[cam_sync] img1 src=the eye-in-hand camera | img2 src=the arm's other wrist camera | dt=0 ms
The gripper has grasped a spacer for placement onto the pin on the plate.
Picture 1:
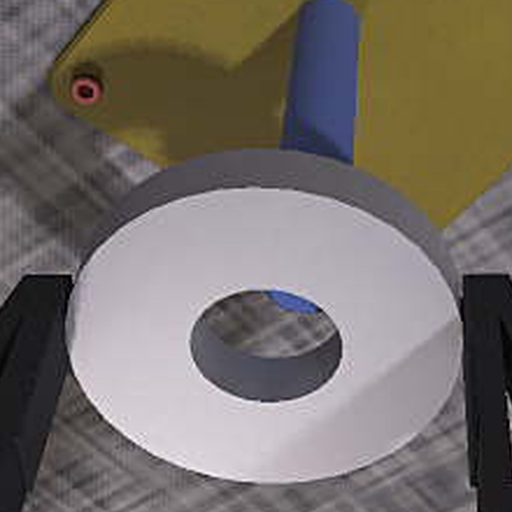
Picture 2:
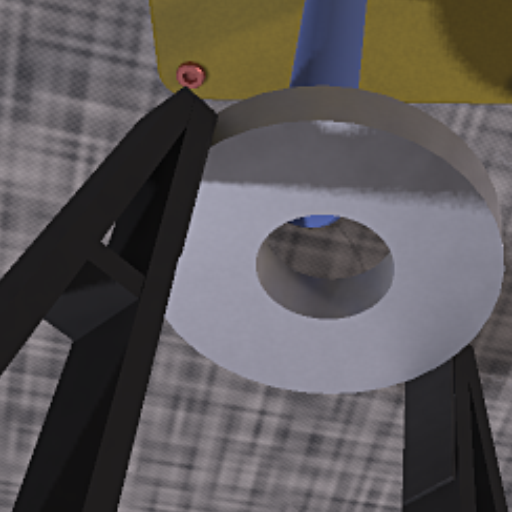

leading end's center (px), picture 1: [272, 303]
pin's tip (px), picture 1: [304, 286]
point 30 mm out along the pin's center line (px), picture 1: [284, 508]
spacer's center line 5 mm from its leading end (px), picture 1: [268, 335]
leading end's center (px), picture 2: [329, 229]
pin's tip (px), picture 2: [308, 202]
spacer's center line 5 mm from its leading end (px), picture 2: [326, 257]
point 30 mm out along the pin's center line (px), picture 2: [281, 401]
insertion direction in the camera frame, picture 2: [-0.04, -0.57, 0.82]
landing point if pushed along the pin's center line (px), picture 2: [331, 217]
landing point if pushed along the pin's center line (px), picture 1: [273, 290]
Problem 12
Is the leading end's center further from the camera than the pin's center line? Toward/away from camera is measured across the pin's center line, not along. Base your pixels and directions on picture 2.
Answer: yes
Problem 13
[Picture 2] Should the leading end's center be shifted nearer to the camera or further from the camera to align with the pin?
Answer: nearer
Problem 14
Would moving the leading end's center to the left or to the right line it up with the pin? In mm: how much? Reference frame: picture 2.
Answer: 2.8 mm left
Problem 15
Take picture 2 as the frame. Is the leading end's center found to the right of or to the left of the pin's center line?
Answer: right
